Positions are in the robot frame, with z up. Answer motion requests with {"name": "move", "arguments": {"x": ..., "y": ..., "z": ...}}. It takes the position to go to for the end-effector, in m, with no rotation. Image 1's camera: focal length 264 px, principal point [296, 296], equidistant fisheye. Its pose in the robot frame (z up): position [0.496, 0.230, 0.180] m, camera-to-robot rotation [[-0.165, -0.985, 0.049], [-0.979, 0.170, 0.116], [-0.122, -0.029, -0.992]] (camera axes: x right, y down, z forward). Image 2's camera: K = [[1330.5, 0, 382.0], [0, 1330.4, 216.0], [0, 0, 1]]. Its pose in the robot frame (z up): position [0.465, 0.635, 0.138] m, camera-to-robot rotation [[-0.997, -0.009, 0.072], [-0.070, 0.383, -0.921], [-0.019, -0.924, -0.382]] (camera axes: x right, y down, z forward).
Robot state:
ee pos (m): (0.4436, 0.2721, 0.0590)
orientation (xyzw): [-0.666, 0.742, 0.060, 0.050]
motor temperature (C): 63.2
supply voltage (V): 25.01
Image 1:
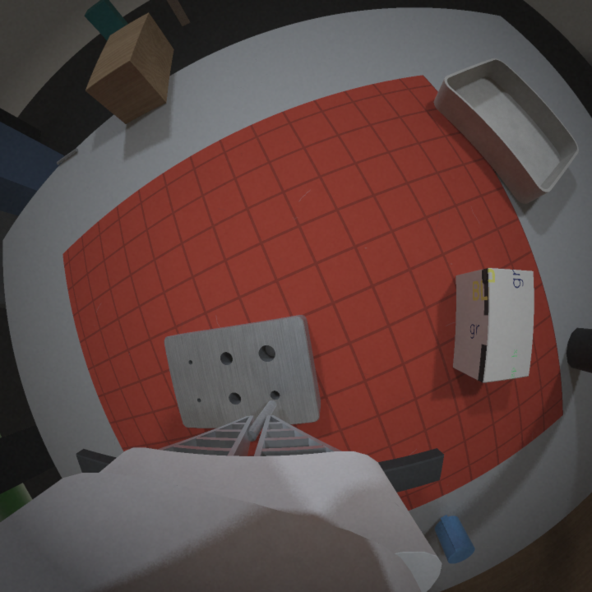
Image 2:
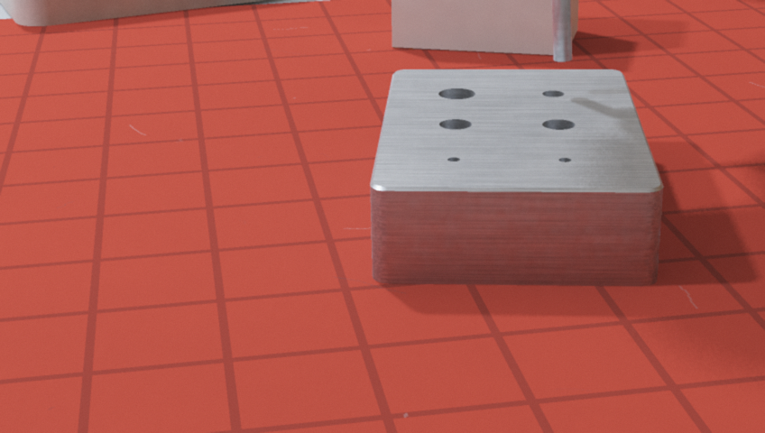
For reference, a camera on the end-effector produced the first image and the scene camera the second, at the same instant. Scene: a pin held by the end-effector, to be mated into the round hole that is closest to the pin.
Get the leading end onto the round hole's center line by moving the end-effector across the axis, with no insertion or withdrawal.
{"name": "move", "arguments": {"x": 0.4460, "y": 0.2720, "z": 0.0590}}
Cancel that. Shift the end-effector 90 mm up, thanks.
{"name": "move", "arguments": {"x": 0.4436, "y": 0.2721, "z": 0.1490}}
